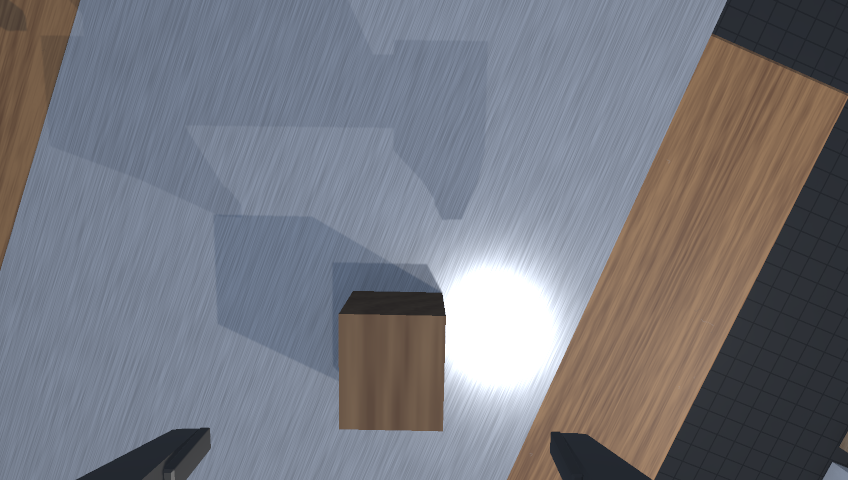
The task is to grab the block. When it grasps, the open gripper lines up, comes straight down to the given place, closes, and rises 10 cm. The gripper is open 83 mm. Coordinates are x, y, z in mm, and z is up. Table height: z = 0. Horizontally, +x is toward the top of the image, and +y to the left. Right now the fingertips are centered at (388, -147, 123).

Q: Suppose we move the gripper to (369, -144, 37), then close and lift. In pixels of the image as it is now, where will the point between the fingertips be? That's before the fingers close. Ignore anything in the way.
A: (391, 374)

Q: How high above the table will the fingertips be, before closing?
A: 37 mm

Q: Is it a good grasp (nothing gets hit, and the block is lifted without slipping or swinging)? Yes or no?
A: Yes
